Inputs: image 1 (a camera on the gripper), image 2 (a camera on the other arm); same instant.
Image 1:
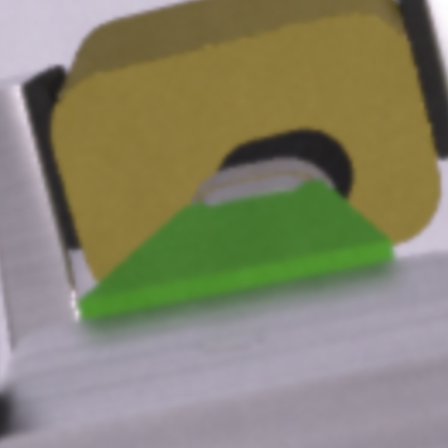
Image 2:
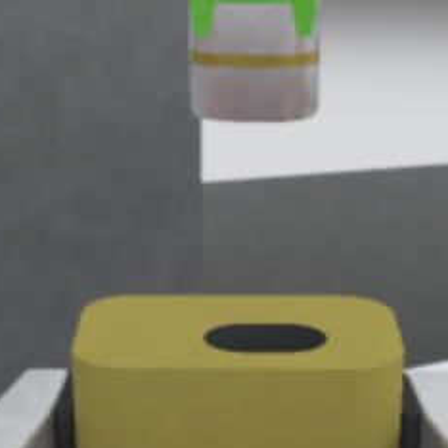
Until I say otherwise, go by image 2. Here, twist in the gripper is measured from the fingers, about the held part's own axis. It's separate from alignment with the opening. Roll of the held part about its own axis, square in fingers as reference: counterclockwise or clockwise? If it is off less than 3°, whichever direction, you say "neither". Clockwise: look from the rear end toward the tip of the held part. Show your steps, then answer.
Across its tip, its midline runs from (195, 112) to (314, 113)
Square in the fingers, that would run from (197, 110) to (313, 116)
So it's rolled about 12° counterclockwise
Answer: counterclockwise

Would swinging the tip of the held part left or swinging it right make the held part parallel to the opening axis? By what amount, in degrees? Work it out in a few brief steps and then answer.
Tip at (255, 113)
10 mm back along its center line: (254, 7)
If it were straight, that would be at (255, 7)
The difference has a component of 1.0 px left
At about 10.52 px/mm, that's 1.0 / 10.52 = 0.1 mm
Its rear end leans asin(0.1 / 10) = 1° that way, so its tip points right
Answer: left, 1°

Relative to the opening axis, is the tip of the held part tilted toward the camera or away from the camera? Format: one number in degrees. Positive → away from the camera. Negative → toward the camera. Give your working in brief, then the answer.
Tip at (255, 113)
10 mm back along its center line: (254, 7)
If it were straight, that would be at (255, 7)
The difference has a component of 0.0 px toward the camera
At about 1.52 px/mm, that's 0.0 / 1.52 = 0.0 mm
Its rear end leans asin(0.0 / 10) = 0° that way
Answer: 0

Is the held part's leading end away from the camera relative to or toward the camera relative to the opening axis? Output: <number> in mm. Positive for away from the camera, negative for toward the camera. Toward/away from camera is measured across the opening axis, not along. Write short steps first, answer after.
Image 2: tip at (255, 113), opening at (265, 337)
Image 1: tip at (263, 212), opening at (284, 181)
Let g be the gap along the axis, d the offset away from image 2's camera, and s the offset to the right in image 2
s ≈ -1.2 mm
In image 2 it looks 21.9 mm out along the axis: 0.94 g + 0.34 d = 21.9
In image 1 it looks 2.5 mm out along the axis: 0.23 g - 0.95 d - 0.2 s = 2.5
Solving: g = 22.2 mm, d = 3.0 mm
Answer: 3.0

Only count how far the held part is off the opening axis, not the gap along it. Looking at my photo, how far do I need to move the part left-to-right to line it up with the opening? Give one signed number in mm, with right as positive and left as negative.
+1.2 mm

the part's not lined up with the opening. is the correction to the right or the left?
to the right

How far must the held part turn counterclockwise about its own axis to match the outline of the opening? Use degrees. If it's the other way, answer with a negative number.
3

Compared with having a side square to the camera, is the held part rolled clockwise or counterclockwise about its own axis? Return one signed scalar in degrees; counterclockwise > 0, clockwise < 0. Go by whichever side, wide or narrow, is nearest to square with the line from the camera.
-2

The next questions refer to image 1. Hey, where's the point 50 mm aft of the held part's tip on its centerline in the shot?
(254, 398)

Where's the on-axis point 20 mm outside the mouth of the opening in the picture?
(285, 236)

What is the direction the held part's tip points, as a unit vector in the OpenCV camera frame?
[-0.03, -0.30, 0.95]

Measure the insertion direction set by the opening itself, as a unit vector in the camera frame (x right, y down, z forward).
[-0.04, -0.30, 0.95]

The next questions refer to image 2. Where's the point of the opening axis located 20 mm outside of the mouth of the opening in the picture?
(267, 142)

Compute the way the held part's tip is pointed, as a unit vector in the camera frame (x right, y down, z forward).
[-0.01, 0.91, 0.42]

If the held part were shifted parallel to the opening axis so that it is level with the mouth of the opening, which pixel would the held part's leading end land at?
(254, 327)

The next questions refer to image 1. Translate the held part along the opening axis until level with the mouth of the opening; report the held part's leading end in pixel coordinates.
(264, 153)
